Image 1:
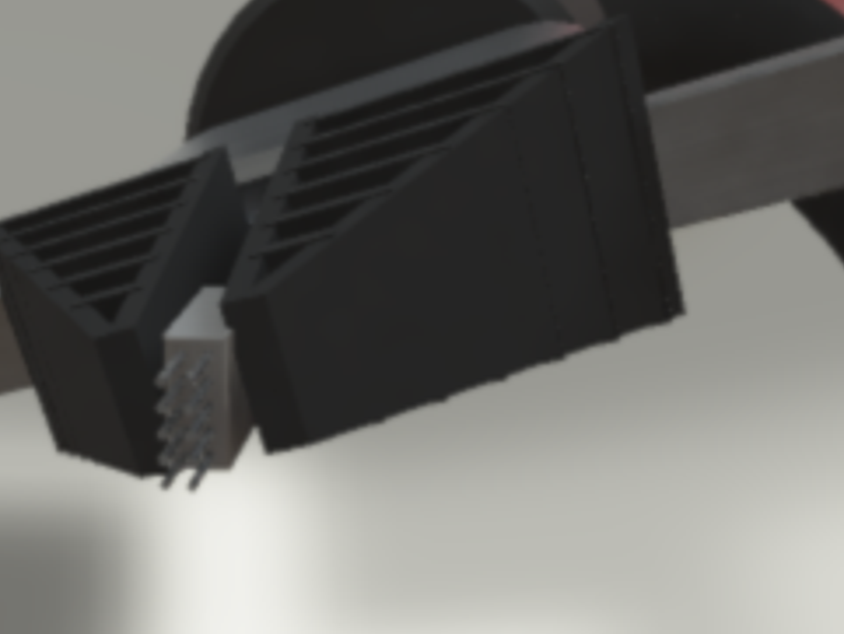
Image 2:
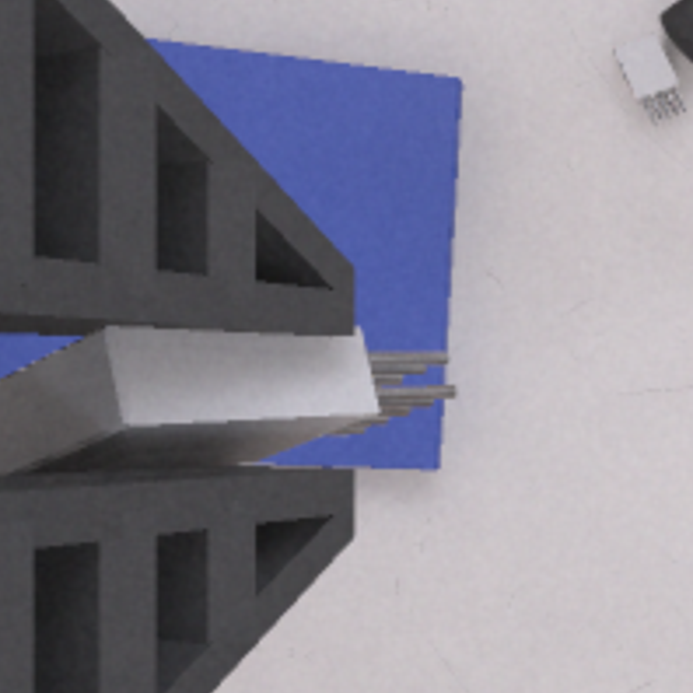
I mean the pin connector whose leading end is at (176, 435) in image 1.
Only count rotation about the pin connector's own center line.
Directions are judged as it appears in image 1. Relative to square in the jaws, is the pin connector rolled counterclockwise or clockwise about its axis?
Clockwise
